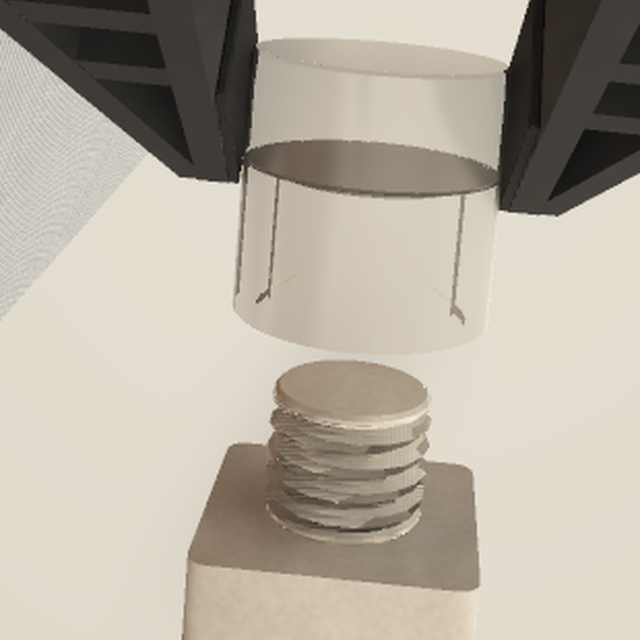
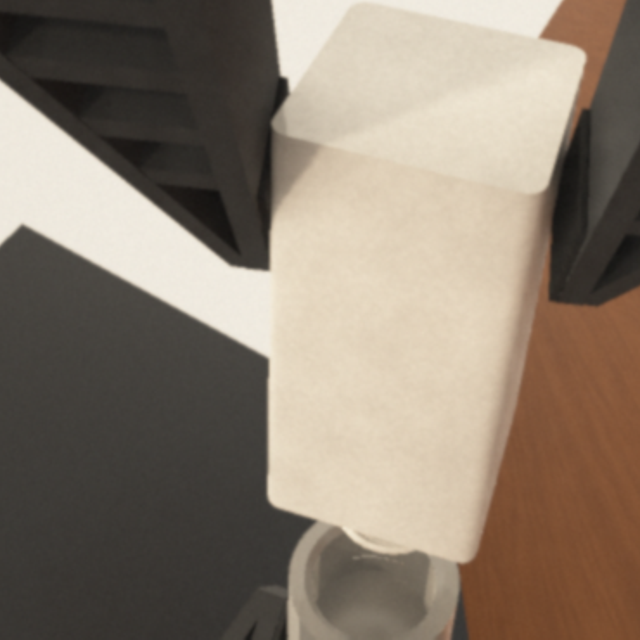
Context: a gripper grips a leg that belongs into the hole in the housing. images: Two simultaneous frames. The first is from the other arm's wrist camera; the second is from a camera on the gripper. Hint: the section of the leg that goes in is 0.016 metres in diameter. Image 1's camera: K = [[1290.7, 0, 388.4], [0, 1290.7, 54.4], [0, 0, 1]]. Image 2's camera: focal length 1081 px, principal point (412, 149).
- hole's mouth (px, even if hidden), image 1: (360, 309)
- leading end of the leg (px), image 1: (353, 386)
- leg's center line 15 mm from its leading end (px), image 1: (340, 531)
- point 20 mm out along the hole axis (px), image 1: (343, 513)
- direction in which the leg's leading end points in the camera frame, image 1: [0.09, -0.99, -0.11]
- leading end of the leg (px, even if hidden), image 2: (391, 505)
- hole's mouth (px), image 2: (374, 576)
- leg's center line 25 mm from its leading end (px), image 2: (404, 386)
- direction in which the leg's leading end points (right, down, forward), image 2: [-0.08, 0.79, 0.61]
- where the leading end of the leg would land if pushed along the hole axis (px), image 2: (387, 544)
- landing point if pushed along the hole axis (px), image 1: (361, 292)
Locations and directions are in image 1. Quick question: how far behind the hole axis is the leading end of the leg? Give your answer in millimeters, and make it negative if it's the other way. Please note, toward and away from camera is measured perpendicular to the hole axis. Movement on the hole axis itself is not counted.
5.3
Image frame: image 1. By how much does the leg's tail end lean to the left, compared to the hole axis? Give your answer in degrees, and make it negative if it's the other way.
0.2
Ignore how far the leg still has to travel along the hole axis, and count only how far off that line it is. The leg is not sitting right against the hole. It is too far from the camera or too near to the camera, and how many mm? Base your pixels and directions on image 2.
Too far from the camera, by 5.1 mm.
